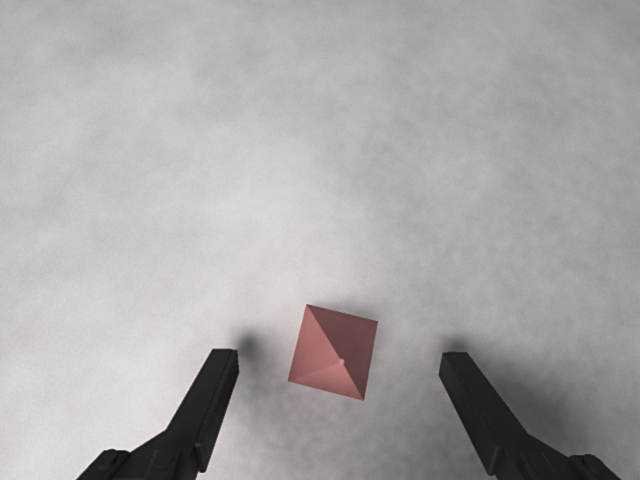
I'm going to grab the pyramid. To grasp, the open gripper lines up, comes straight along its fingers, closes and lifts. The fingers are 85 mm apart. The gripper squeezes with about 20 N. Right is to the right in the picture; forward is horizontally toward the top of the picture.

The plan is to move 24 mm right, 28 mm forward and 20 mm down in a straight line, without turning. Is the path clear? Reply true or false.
false
